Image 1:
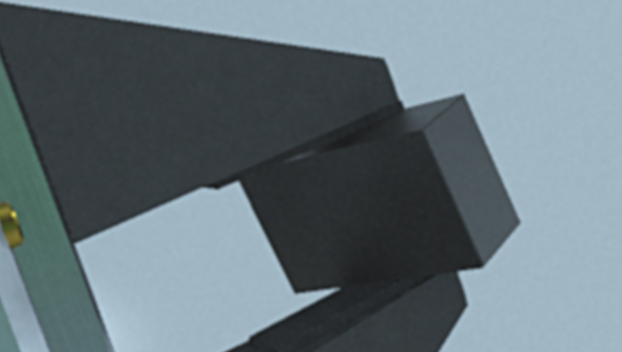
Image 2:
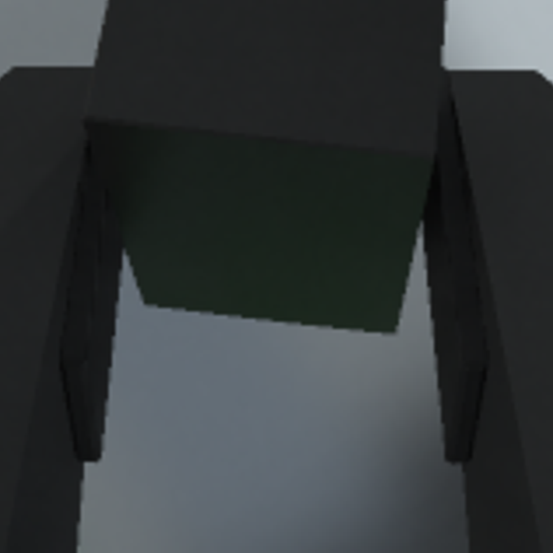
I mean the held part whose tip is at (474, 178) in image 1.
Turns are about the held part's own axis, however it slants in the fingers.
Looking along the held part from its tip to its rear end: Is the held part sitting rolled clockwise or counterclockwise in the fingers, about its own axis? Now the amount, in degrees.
counterclockwise, 7°
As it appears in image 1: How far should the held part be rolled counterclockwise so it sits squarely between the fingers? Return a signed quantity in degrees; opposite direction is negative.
-7
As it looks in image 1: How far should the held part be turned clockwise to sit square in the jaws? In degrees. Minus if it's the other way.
7
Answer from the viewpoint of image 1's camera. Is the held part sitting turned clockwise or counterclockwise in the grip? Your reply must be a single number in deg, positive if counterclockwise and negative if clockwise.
7
